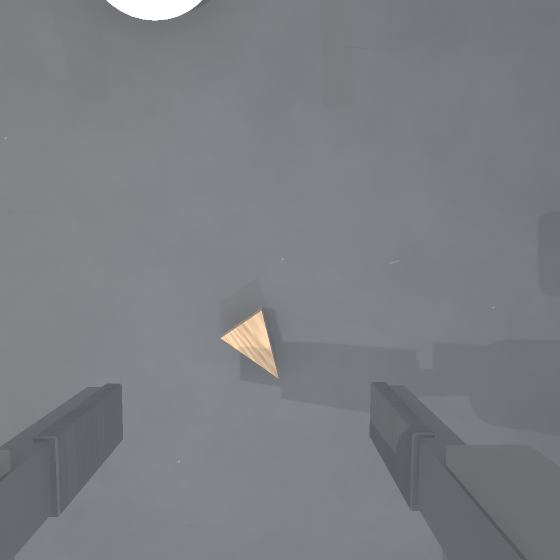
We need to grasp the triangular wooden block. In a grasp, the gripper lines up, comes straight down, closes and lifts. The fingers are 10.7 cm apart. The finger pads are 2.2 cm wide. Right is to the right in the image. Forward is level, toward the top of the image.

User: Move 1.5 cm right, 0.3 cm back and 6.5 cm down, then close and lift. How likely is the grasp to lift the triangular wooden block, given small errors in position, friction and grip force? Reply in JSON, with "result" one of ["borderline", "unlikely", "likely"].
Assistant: {"result": "unlikely"}

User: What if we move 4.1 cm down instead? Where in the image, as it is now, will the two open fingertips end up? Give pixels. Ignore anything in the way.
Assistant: (156, 377) and (347, 376)

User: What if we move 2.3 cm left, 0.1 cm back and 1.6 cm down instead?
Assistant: (90, 397) and (313, 396)

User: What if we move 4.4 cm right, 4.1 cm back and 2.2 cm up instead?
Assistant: (218, 544) and (500, 539)
